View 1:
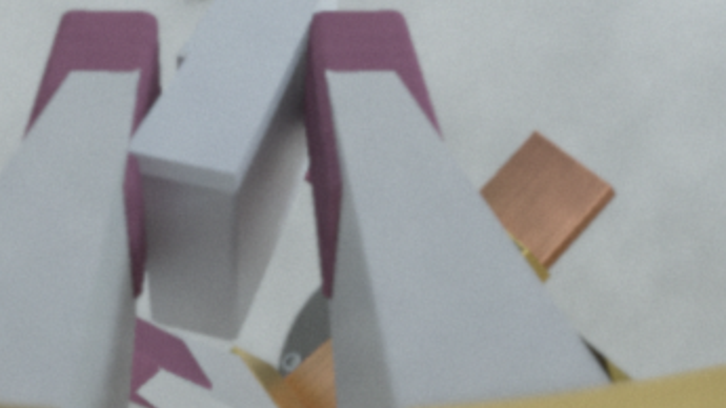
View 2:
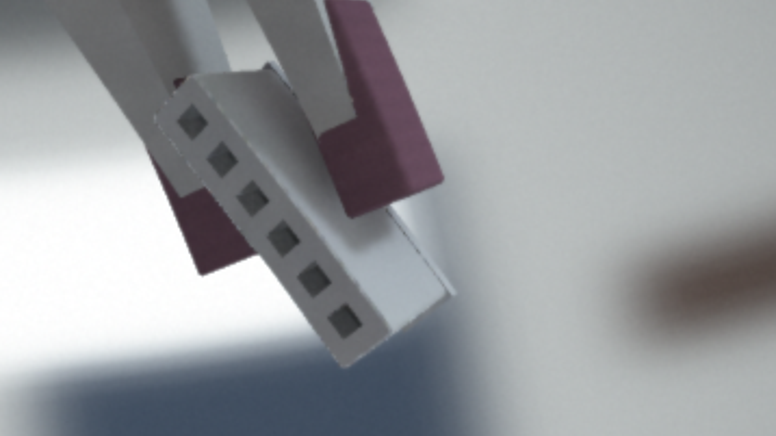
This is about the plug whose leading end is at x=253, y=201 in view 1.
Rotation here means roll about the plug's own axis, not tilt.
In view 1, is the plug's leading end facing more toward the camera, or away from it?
away
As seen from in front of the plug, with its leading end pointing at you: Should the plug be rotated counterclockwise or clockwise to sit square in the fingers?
clockwise
